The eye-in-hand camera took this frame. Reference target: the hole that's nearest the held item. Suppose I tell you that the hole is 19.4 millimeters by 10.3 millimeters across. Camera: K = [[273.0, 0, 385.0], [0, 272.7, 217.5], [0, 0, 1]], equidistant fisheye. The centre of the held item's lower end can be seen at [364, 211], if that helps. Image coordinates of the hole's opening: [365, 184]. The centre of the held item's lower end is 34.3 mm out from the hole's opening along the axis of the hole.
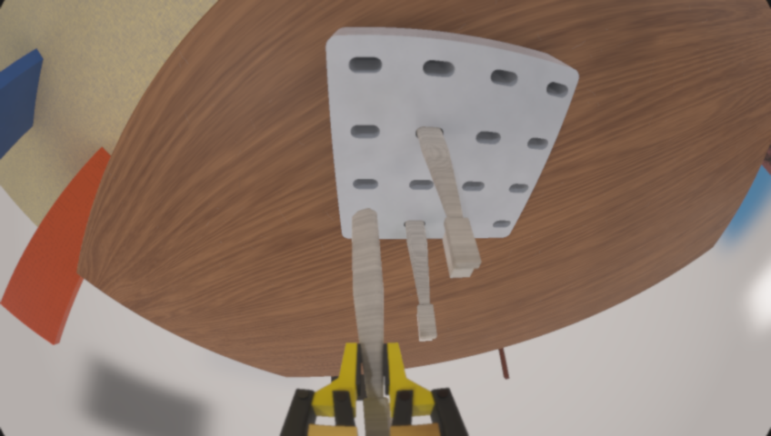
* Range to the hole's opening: 20.7 cm
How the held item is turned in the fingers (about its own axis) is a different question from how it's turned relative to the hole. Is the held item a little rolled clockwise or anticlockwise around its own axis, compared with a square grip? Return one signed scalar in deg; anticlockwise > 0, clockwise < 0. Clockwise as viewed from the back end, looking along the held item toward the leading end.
21
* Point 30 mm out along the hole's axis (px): [364, 212]
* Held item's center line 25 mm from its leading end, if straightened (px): [363, 241]
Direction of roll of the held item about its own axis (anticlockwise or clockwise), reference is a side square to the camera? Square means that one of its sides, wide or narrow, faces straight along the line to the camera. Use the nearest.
Anticlockwise
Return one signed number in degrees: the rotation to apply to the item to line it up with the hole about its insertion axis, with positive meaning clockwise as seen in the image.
21
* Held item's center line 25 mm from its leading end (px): [365, 242]
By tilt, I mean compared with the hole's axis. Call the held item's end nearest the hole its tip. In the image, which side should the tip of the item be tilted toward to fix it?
Right
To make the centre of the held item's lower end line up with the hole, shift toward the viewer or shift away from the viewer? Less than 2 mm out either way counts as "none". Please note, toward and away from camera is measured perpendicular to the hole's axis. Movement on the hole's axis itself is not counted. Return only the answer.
Away
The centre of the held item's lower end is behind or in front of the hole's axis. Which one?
In front
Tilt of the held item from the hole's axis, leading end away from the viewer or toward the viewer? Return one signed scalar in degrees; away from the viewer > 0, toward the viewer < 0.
-2
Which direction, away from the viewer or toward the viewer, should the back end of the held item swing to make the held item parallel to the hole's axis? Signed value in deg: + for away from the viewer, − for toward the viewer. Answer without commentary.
-2
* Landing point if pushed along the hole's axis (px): [365, 178]
